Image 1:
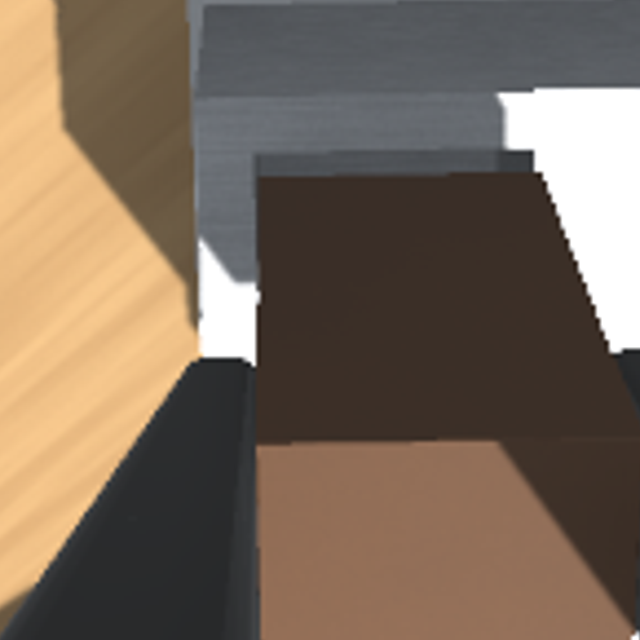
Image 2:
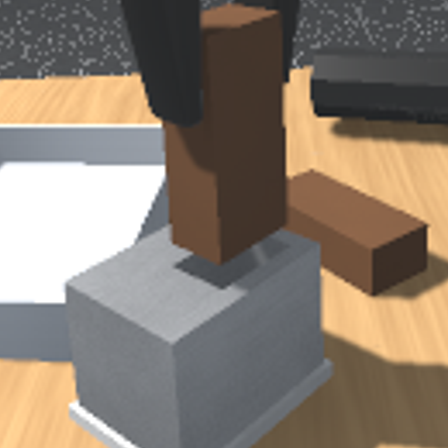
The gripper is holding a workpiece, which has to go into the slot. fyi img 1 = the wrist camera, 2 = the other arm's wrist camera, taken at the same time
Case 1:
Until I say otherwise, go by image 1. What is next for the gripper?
It's lined up and straight, so slide it straight in.
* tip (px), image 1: (399, 261)
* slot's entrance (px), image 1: (394, 238)
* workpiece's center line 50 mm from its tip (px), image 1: (433, 465)
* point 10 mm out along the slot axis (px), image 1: (400, 270)
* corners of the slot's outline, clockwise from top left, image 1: (253, 152), (536, 147), (530, 320), (257, 326)
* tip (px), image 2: (231, 233)
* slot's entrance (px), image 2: (232, 255)
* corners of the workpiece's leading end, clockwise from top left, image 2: (171, 243), (239, 205), (288, 224), (220, 266)
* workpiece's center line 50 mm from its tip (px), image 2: (222, 73)
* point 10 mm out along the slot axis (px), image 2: (230, 225)
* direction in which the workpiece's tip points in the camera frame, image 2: [0.06, 0.96, 0.26]
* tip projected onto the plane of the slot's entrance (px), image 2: (232, 255)
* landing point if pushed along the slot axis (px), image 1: (395, 237)
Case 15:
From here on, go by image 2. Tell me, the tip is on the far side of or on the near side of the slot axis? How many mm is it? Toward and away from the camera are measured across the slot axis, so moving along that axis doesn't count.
near side, 0.1 mm
